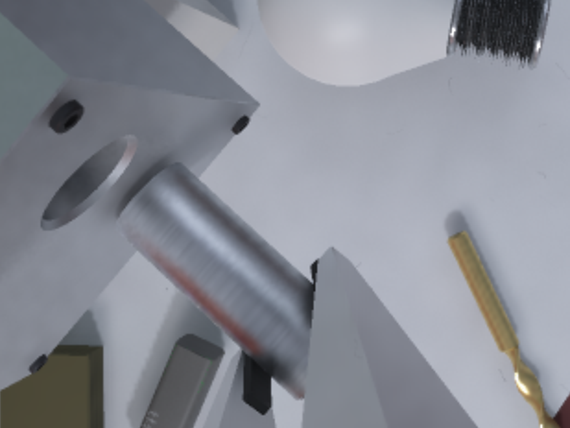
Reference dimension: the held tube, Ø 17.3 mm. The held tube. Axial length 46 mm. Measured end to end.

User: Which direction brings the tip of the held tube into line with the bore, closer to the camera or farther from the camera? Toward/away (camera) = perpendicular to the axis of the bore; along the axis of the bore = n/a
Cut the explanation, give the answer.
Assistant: Closer
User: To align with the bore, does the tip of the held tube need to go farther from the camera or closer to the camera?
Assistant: Closer
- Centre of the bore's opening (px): (90, 183)
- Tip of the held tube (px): (149, 196)
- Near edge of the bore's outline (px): (77, 172)
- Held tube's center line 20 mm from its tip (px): (226, 268)
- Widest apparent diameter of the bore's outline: 116 px
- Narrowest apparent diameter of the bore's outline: 32 px
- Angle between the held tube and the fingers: 71°
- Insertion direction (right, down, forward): [-0.74, -0.66, 0.13]
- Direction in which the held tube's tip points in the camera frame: [-0.74, -0.66, 0.13]
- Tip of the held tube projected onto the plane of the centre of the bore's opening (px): (141, 189)
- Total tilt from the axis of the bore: 0°
